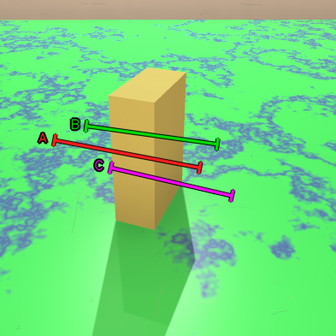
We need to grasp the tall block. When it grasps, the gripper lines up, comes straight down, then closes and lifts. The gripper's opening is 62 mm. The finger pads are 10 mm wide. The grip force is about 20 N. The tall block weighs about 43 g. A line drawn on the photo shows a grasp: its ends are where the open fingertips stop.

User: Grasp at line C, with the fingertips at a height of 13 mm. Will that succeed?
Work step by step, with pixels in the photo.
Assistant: Open fingertips: [110, 167] and [231, 195]
Way in: clear.
The fingers overlap it by 48 mm from their tips.
Width at the pads: 18 mm
Once gripped, the pads press on it head-on.
Weight: about 43 g
Center of mass: [151, 146], 0 mm horizontally from the middle of where it's gripped
The pads can hold that.
Answer: Yes.
